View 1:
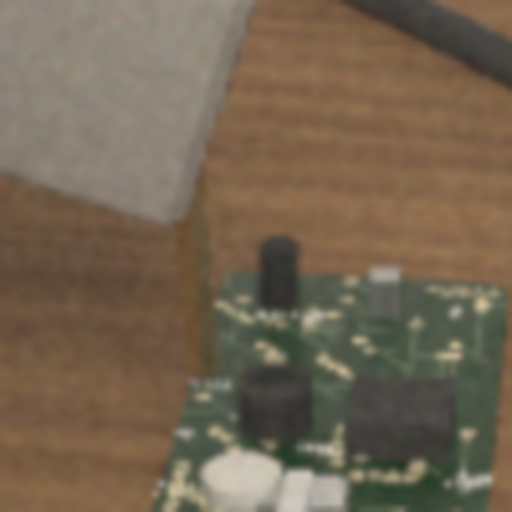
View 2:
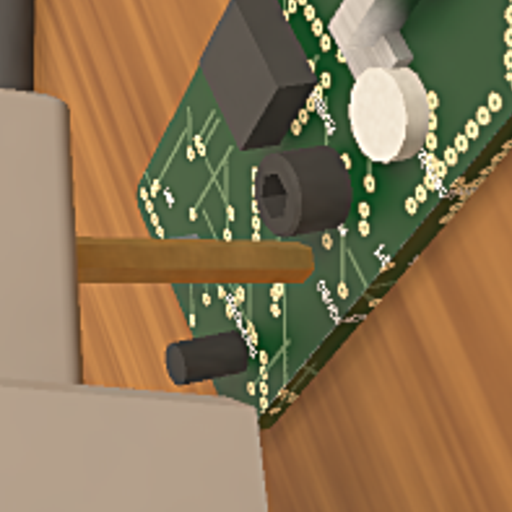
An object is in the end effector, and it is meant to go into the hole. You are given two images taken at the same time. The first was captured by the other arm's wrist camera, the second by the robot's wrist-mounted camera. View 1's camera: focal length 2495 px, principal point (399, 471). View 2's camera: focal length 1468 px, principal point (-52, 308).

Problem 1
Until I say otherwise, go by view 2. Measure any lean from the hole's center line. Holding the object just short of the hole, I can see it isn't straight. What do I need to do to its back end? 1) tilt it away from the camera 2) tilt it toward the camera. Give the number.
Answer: 1
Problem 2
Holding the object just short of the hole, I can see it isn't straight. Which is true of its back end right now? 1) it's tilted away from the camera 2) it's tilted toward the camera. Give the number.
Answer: 2
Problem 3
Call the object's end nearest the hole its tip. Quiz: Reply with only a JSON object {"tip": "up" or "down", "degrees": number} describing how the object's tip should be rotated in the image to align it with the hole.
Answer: {"tip": "up", "degrees": 9}
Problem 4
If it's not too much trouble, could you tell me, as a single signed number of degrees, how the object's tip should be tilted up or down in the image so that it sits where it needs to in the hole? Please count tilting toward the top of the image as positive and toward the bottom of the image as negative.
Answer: +9°
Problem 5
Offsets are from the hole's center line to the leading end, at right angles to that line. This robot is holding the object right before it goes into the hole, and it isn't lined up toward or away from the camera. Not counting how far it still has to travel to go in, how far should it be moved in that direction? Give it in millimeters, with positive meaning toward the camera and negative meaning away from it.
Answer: -3.6 mm
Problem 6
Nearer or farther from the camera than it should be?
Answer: nearer
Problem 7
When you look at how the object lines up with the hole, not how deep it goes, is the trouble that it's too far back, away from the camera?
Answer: No
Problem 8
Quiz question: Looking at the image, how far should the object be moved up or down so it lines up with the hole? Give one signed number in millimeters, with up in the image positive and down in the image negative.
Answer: +6.1 mm
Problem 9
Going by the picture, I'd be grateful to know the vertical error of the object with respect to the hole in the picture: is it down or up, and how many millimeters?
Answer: Down, 6.1 mm
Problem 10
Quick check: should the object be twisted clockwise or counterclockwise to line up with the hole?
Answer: counterclockwise
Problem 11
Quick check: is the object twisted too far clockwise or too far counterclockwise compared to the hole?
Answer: clockwise
